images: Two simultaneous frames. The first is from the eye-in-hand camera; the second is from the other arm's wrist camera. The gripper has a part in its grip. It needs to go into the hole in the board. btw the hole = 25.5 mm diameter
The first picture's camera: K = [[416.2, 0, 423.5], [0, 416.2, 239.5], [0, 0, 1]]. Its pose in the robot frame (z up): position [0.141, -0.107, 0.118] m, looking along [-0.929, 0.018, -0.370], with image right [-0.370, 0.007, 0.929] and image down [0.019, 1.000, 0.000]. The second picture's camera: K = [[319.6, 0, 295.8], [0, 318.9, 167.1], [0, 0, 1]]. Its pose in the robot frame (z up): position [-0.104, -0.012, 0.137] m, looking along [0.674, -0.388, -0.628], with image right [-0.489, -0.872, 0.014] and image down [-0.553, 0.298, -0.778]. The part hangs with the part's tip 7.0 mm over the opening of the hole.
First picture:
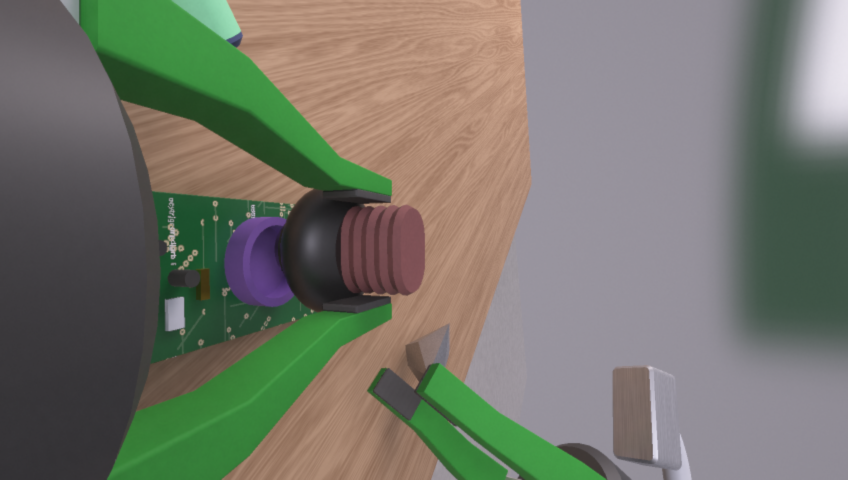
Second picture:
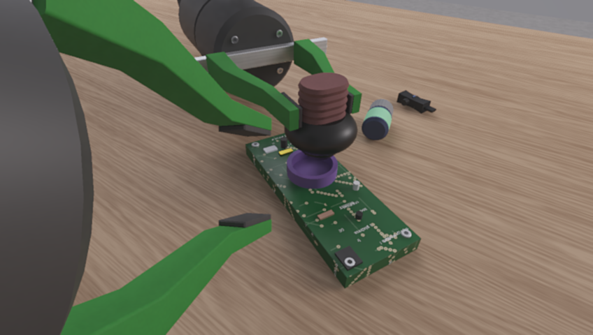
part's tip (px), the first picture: [293, 249]
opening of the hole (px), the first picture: [277, 261]
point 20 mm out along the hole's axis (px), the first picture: [325, 262]
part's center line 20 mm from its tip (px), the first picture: [343, 249]
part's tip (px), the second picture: [318, 151]
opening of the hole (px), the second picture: [312, 162]
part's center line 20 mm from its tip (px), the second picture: [321, 122]
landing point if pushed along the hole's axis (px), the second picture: [318, 160]
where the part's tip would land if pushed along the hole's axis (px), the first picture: [277, 248]

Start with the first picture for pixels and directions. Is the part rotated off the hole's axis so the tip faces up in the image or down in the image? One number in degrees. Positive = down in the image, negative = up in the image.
0

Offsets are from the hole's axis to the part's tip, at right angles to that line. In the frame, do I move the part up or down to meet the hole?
down

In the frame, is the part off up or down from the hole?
up

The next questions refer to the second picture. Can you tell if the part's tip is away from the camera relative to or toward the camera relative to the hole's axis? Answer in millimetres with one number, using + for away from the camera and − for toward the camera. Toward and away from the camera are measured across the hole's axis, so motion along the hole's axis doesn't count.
2.6

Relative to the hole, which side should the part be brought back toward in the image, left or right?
Left

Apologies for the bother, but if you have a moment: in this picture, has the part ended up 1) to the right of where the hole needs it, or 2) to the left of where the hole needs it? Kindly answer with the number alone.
1
